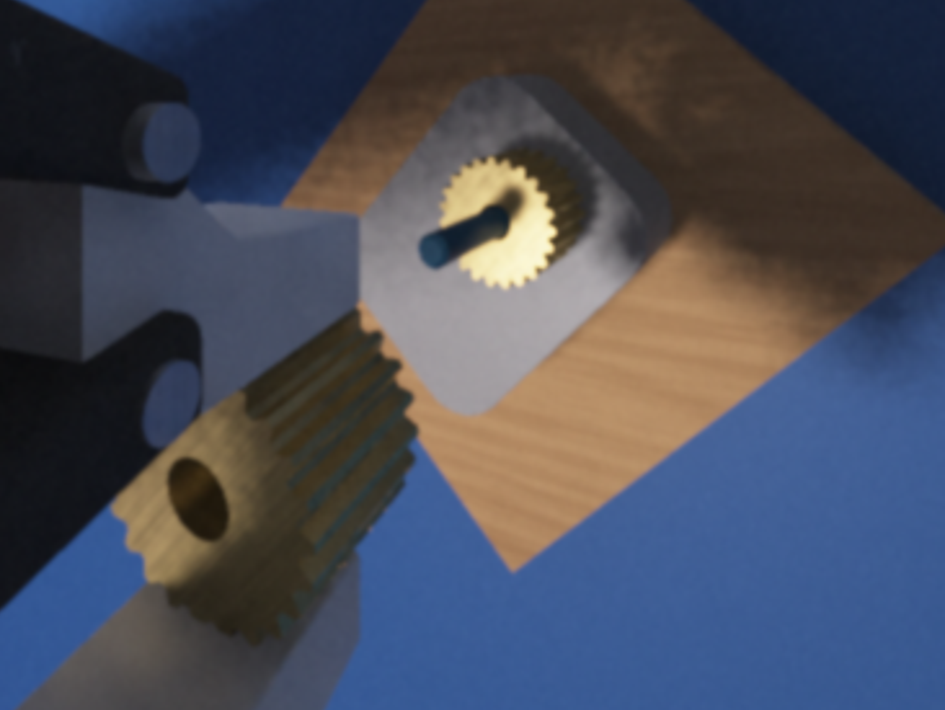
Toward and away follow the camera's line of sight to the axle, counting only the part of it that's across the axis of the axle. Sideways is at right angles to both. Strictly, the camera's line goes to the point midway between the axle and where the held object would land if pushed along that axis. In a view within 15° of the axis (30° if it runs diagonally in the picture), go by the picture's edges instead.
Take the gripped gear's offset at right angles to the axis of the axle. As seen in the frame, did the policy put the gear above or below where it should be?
Below

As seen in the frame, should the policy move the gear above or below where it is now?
Above

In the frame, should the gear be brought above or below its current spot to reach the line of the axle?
Above

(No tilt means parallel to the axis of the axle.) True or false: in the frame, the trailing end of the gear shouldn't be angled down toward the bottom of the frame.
True

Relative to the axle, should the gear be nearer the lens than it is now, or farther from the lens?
Farther

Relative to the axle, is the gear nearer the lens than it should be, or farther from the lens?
Nearer
